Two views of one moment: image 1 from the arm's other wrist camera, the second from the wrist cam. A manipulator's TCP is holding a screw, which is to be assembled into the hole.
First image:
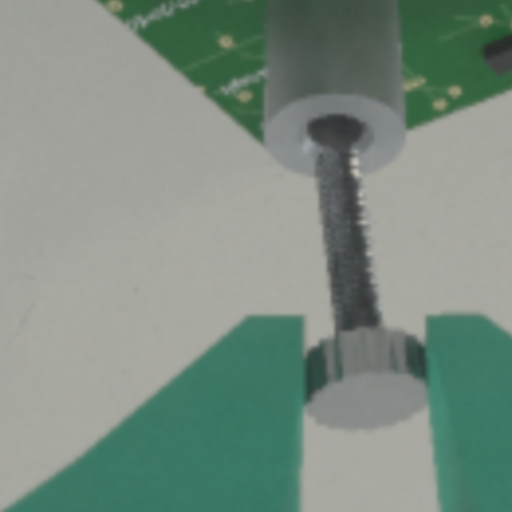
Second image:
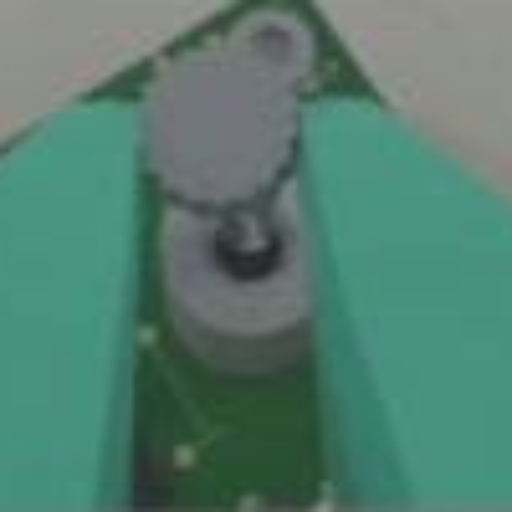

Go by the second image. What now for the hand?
Tilt the screw's rear end 5° right, pivoting on its tip. Move the screw 1 mm down in the image. Then push it straight in.
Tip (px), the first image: (336, 157)
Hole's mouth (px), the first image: (335, 138)
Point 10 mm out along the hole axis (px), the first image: (338, 237)
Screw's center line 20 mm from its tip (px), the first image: (364, 368)
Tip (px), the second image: (248, 223)
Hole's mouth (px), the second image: (249, 243)
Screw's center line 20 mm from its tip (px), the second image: (220, 136)
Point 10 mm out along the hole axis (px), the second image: (250, 204)
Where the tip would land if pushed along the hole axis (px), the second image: (247, 228)
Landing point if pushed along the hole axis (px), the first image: (336, 144)
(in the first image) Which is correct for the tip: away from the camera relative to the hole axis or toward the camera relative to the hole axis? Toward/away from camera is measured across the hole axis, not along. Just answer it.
Away
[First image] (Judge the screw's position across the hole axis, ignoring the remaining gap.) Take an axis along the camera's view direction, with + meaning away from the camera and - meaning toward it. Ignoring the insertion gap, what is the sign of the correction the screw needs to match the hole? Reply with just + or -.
-
